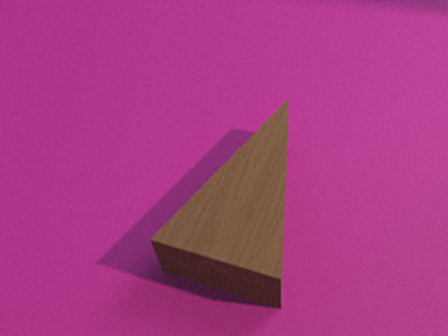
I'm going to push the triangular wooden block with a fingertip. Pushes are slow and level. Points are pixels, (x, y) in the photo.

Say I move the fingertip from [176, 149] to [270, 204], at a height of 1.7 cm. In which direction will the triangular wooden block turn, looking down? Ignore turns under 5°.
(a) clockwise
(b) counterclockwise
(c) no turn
a
